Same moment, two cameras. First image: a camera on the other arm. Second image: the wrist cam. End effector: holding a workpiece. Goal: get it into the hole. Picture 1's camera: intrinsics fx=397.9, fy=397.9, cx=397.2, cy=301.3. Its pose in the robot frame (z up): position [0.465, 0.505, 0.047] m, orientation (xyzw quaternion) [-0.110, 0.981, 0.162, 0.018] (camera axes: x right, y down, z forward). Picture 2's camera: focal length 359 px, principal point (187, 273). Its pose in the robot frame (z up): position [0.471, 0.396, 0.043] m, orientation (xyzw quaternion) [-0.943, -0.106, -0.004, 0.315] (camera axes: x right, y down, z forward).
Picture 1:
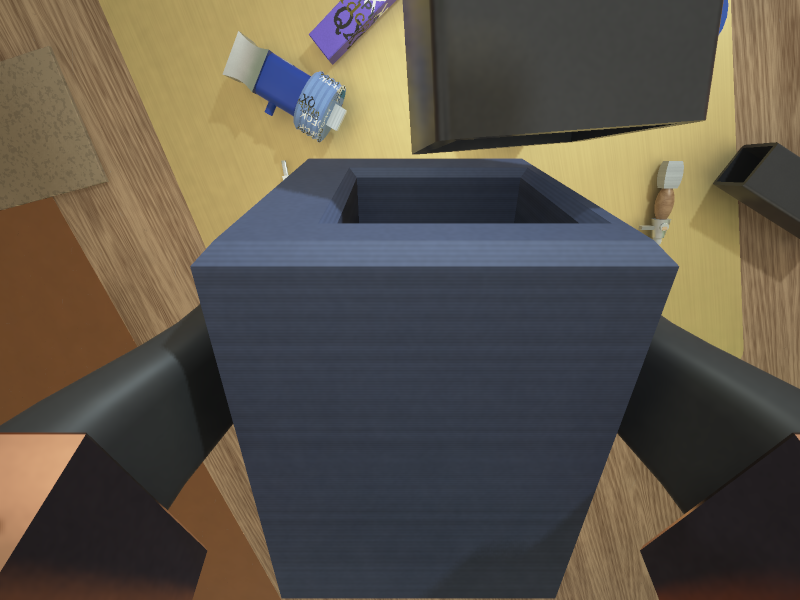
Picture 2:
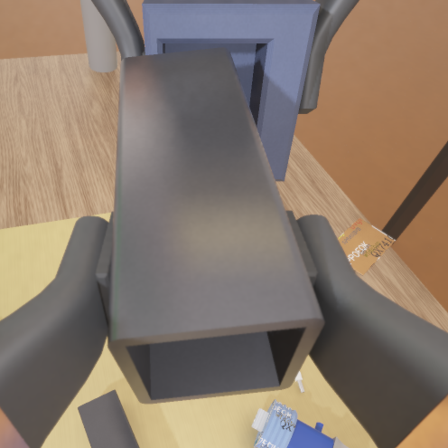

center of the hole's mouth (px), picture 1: (448, 188)
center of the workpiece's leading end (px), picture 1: (526, 141)
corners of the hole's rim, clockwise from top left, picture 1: (356, 169), (521, 169), (592, 219), (332, 219)
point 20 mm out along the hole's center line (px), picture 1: (458, 28)
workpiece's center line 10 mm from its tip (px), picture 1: (528, 61)
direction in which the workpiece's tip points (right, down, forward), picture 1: [0.08, 0.95, 0.31]
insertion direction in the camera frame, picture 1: [0.00, 0.87, 0.48]
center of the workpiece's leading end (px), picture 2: (179, 106)
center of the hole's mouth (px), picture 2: (212, 101)
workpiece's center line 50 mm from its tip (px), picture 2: (196, 229)
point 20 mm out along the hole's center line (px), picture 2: (217, 125)
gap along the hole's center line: 0.0067 m
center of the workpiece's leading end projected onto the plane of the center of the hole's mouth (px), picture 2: (179, 99)
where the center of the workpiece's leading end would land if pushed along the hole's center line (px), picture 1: (519, 189)

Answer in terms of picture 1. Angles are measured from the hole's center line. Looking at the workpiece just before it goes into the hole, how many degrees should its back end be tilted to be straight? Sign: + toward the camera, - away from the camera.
+10°

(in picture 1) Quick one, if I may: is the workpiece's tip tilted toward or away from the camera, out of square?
Toward

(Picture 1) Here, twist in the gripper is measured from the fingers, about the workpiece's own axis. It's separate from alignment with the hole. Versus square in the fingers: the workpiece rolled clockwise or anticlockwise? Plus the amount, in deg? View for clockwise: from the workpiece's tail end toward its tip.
anticlockwise, 4°

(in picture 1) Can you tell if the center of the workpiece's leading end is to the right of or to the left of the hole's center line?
right

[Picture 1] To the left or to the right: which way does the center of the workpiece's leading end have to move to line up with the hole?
left

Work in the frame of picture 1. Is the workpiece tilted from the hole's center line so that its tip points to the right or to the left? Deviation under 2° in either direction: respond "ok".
right

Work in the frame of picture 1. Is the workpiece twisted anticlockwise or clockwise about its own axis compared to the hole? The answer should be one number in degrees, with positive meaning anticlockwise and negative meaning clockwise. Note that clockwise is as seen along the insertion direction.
4
